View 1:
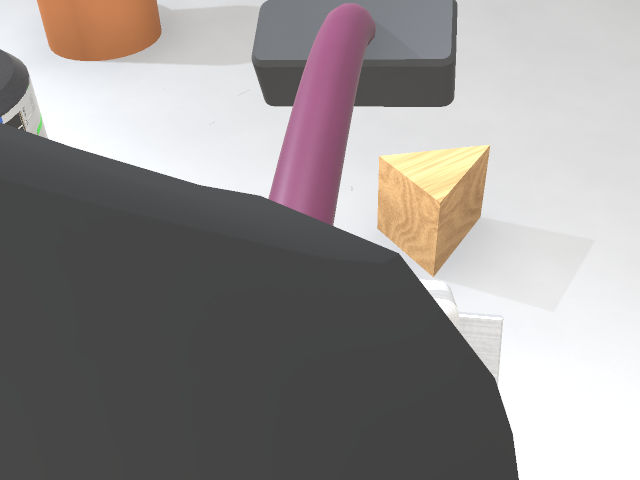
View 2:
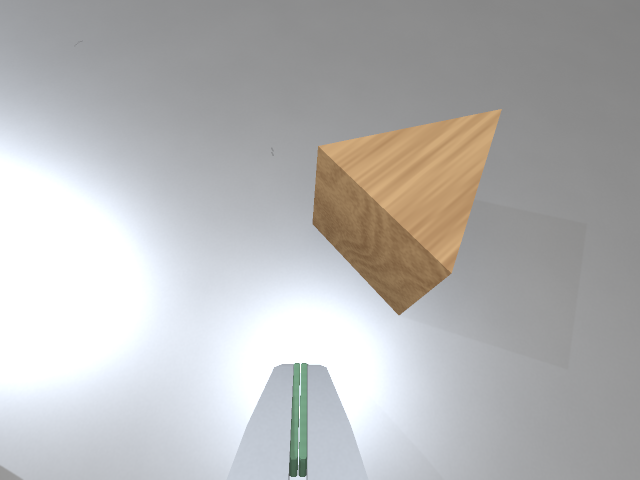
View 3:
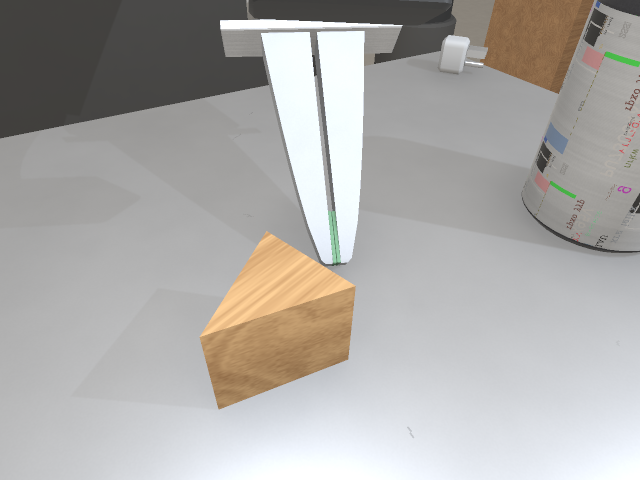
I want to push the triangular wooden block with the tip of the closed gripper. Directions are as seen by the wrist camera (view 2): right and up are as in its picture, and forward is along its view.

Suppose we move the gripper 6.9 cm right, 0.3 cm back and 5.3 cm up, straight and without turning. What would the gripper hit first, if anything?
The triangular wooden block
